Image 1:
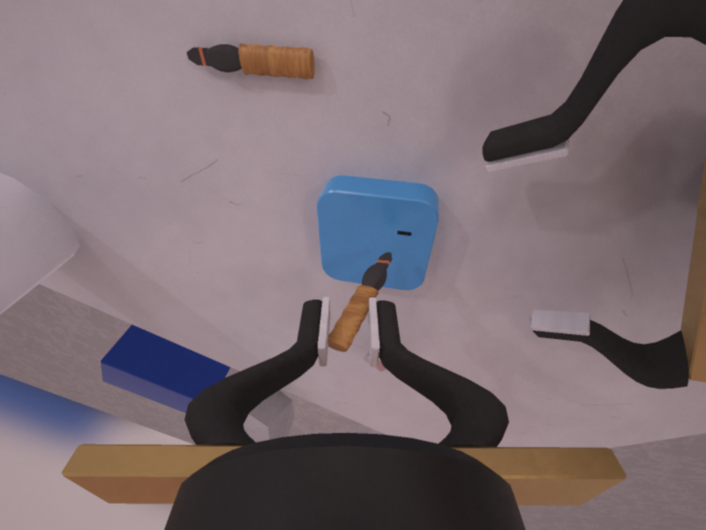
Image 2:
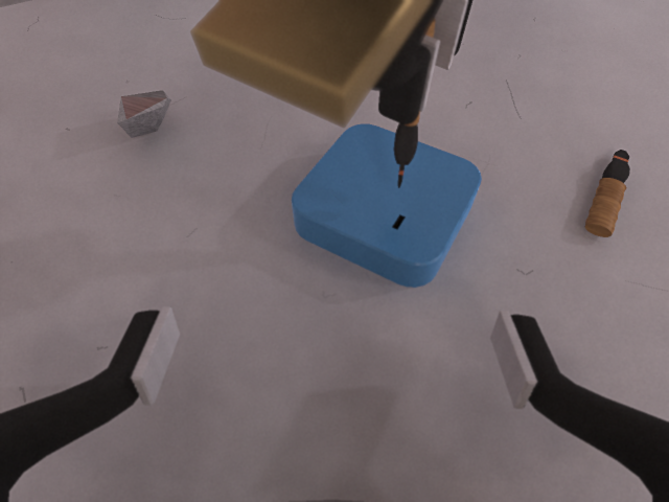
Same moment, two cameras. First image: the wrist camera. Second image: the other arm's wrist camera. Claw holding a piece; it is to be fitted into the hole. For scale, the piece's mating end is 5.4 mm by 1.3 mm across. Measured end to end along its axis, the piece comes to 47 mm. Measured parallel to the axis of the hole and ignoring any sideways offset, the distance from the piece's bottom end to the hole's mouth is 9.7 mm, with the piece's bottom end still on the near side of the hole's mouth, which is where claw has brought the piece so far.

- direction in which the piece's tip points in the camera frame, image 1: [0.44, -0.68, 0.59]
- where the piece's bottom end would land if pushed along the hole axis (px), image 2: (395, 206)

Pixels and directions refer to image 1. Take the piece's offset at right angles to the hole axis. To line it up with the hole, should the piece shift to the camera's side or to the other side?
the camera's side

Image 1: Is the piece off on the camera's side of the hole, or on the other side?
the other side
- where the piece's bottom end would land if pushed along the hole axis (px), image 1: (391, 238)

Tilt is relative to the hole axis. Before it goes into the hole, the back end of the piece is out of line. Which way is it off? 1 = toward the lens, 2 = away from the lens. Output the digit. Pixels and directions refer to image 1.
2

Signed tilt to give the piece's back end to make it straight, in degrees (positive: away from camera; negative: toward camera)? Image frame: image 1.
-6°
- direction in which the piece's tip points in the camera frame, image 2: [-0.05, 0.77, 0.63]
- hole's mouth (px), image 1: (404, 233)
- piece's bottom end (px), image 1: (388, 252)
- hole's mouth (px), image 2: (398, 222)
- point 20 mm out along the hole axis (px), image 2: (406, 177)

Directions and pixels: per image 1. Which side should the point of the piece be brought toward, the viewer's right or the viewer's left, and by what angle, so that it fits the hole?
The viewer's left, 15°

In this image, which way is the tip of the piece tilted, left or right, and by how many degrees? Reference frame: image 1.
Right, 15 degrees

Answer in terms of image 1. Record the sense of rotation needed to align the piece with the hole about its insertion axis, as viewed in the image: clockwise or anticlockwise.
clockwise

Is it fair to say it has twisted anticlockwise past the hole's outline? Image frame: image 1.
Yes
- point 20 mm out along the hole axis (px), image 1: (400, 264)
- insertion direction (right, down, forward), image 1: [0.19, -0.67, 0.72]
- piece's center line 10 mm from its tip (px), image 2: (403, 156)
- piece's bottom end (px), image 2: (399, 186)
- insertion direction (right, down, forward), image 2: [-0.01, 0.57, 0.82]

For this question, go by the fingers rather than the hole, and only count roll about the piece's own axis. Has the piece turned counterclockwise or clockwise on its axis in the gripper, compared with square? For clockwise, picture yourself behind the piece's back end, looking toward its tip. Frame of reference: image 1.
counterclockwise
